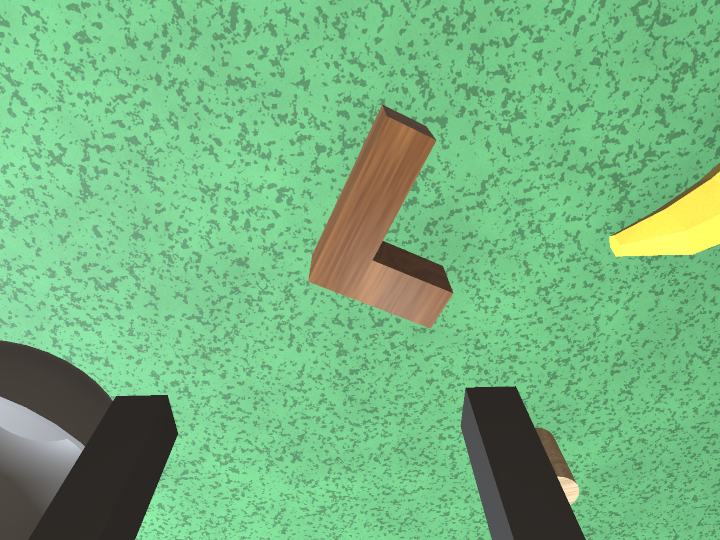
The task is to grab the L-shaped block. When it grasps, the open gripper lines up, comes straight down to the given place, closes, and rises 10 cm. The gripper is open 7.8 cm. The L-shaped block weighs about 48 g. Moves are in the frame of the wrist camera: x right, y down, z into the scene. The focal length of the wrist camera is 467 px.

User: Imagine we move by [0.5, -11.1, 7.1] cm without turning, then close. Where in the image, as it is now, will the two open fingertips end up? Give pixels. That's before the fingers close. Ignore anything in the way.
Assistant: [252, 97] and [438, 95]

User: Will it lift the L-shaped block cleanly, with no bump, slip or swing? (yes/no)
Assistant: no

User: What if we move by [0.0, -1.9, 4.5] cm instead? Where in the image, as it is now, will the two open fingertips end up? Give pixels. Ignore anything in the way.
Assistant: [222, 324] and [435, 319]

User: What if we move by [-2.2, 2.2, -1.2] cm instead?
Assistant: [61, 520] and [382, 511]

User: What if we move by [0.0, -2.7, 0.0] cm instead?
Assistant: [173, 312] and [462, 306]

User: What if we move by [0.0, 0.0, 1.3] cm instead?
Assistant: [191, 400] and [453, 393]

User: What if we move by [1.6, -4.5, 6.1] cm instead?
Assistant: [274, 254] and [468, 250]

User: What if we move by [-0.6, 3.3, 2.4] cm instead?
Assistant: [184, 492] and [427, 486]

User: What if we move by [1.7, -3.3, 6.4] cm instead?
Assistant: [279, 283] and [470, 279]
